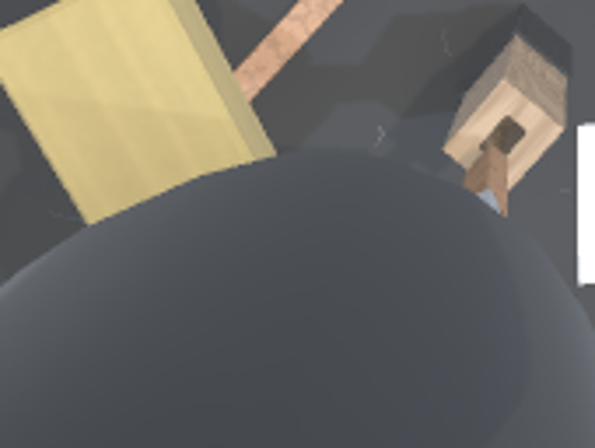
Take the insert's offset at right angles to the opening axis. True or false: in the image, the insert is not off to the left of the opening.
False

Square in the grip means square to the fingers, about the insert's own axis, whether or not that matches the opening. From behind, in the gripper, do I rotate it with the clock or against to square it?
with

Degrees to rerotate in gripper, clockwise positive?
+25°

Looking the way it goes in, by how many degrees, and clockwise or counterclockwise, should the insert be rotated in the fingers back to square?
It should be rotated 25° clockwise back to square.

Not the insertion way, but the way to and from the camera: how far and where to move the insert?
4.4 mm closer to the camera

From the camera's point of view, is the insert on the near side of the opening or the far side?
The far side.

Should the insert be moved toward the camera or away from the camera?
toward the camera
